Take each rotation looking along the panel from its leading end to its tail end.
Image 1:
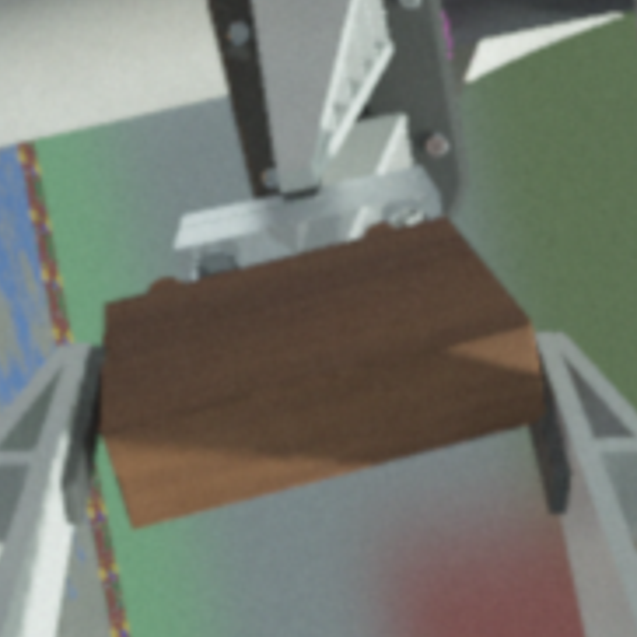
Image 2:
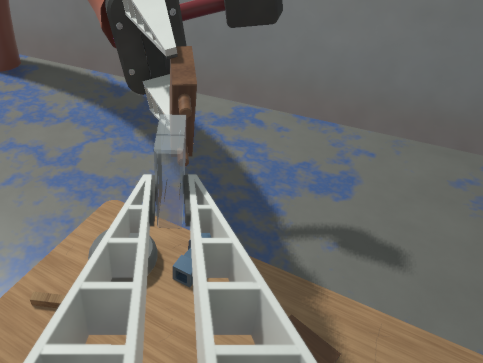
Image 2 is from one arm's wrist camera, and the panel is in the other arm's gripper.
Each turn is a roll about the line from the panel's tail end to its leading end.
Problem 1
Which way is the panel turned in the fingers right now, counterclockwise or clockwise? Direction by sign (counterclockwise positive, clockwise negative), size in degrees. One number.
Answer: -11
